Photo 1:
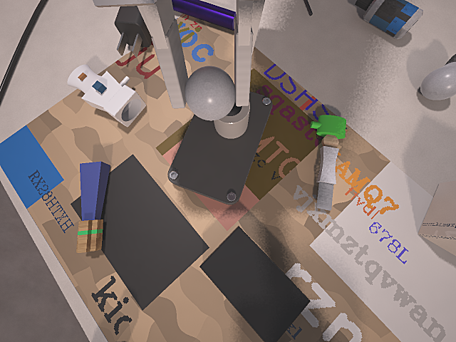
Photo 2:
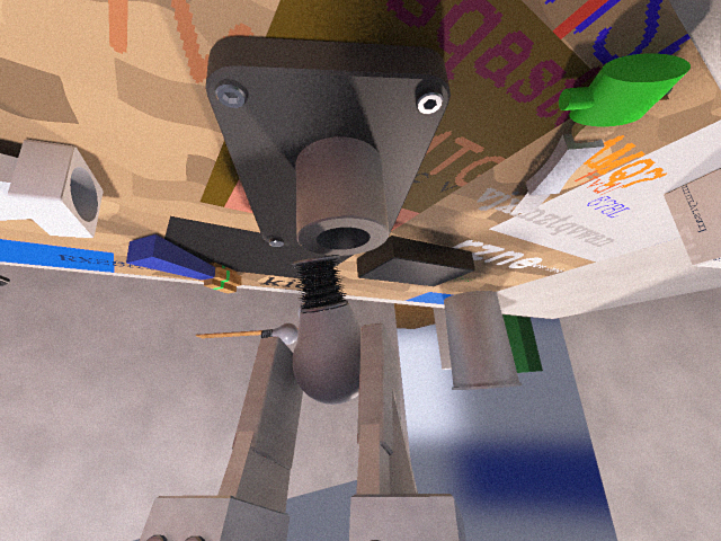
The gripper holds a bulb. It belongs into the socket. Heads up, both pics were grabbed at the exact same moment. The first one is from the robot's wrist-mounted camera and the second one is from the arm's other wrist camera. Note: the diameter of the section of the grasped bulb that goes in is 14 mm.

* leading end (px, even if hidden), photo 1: (215, 108)
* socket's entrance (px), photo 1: (230, 105)
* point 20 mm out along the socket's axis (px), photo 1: (229, 83)
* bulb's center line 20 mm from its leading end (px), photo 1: (212, 99)
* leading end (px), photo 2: (315, 258)
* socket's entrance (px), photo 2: (343, 239)
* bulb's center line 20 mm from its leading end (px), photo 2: (328, 329)
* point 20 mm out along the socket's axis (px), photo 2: (347, 313)
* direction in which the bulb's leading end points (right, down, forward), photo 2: [-0.18, -0.98, -0.01]
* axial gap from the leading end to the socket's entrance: 2.9 mm
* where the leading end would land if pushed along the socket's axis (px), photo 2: (315, 249)
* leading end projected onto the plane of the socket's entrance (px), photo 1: (215, 110)
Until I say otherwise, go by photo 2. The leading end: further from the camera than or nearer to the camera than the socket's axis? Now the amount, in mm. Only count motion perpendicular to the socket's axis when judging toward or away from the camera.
further, 6.0 mm
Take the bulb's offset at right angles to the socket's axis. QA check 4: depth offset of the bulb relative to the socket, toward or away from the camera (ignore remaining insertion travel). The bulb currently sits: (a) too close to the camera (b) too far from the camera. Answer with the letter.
b
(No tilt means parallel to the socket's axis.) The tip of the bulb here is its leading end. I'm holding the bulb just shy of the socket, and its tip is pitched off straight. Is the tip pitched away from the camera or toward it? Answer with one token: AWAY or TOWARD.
TOWARD
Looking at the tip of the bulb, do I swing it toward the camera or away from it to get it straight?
Away
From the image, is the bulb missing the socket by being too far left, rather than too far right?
Yes
